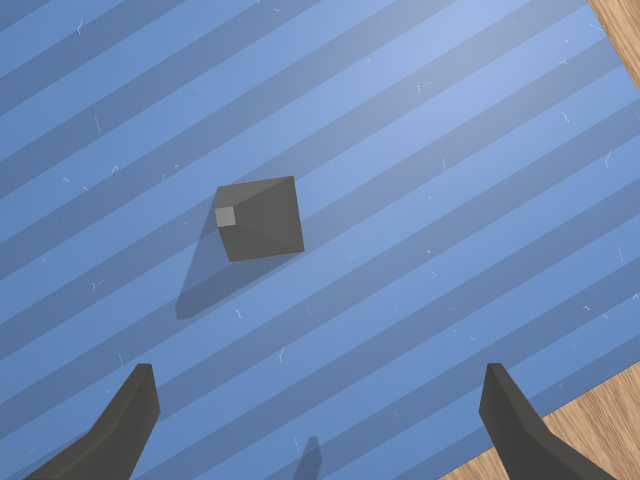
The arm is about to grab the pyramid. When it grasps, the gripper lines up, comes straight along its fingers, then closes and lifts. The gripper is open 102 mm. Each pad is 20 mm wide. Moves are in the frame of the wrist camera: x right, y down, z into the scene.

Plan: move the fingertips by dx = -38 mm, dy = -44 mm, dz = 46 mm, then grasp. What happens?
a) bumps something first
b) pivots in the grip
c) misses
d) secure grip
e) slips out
d

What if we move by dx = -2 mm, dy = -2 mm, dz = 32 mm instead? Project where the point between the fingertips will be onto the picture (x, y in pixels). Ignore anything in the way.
(313, 353)

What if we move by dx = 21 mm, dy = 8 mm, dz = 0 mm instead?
(387, 413)
